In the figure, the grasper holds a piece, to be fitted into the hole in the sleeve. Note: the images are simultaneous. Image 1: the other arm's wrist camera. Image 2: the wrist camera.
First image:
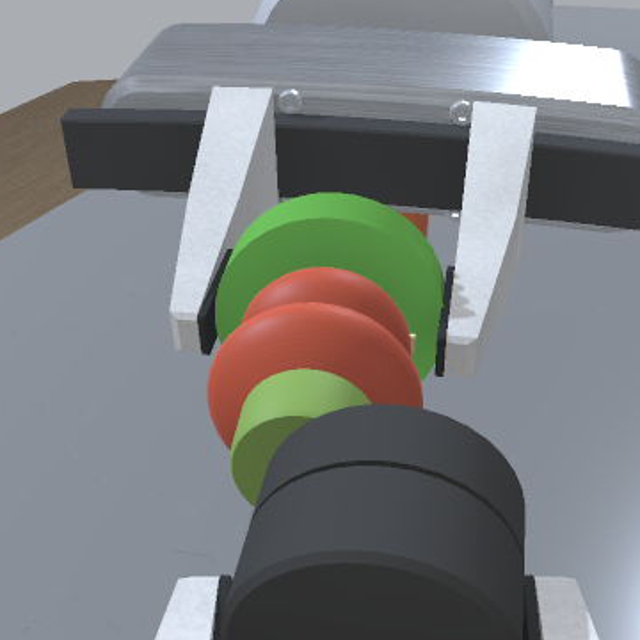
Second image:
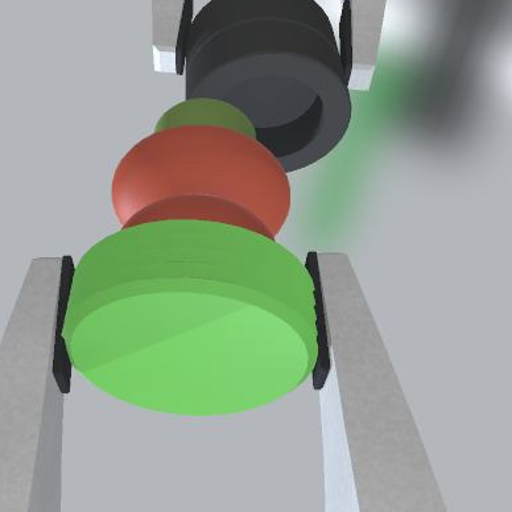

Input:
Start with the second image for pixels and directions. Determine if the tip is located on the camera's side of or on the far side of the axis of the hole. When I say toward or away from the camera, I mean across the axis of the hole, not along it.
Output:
Camera's side
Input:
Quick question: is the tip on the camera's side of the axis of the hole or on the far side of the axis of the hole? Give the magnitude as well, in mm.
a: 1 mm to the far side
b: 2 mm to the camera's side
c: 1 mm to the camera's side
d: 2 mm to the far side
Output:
b
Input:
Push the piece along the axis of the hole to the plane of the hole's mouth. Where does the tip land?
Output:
[204, 116]
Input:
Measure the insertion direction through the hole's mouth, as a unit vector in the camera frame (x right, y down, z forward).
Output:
[0.01, -0.71, 0.70]
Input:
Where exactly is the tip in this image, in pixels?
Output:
[205, 136]
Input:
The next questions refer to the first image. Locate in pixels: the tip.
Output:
[301, 473]
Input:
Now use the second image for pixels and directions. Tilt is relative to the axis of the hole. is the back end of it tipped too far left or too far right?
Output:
left
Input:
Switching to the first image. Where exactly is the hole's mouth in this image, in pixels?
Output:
[393, 507]
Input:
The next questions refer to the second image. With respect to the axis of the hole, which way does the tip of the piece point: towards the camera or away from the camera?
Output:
Away
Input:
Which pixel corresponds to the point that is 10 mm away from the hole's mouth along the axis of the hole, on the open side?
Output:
[273, 156]
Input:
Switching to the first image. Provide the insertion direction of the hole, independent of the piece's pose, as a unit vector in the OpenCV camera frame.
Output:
[-0.12, 0.64, -0.76]
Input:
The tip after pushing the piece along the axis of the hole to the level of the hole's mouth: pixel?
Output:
[293, 501]
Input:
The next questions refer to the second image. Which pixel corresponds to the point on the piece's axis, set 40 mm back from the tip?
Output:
[191, 317]
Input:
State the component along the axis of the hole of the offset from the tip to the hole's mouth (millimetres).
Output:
5 mm
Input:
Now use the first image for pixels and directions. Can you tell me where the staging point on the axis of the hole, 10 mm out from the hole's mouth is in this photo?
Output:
[401, 454]
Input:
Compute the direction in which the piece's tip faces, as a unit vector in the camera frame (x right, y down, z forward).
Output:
[-0.06, 0.62, -0.78]
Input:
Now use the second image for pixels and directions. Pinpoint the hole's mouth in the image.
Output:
[269, 119]
